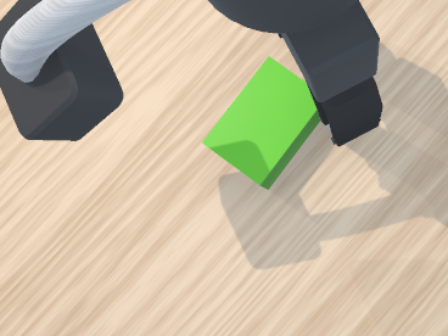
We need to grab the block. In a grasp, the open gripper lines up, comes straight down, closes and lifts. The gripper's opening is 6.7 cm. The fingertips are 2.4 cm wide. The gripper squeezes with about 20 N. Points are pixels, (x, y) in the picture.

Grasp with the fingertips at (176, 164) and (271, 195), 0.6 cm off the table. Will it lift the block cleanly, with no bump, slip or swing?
No
